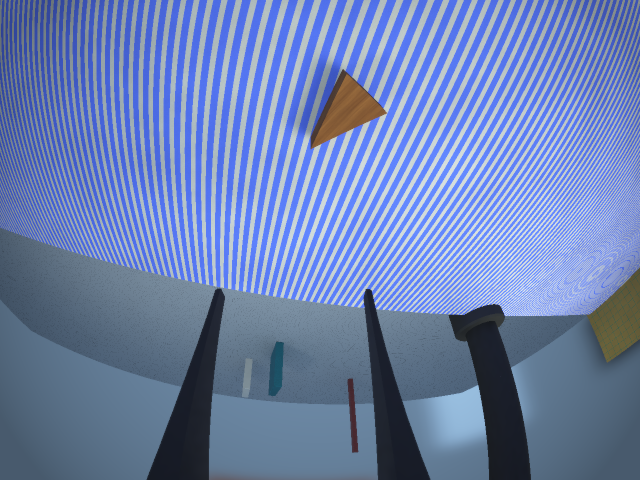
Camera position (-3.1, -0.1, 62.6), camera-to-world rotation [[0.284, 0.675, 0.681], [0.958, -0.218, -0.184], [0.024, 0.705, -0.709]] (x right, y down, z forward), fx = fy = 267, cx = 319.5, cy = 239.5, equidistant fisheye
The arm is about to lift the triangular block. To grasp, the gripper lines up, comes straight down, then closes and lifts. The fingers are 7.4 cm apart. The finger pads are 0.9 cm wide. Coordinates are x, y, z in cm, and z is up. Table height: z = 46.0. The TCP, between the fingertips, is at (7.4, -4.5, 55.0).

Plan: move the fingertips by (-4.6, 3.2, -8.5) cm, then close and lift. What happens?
It's held firmly, and lifts cleanly.

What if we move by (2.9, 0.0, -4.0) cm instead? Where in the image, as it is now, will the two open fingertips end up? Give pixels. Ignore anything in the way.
(257, 267) and (363, 267)

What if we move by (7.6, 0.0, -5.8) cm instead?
(284, 284) and (369, 283)

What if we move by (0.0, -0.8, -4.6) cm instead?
(227, 235) and (342, 234)

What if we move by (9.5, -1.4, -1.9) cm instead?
(275, 336) and (362, 335)
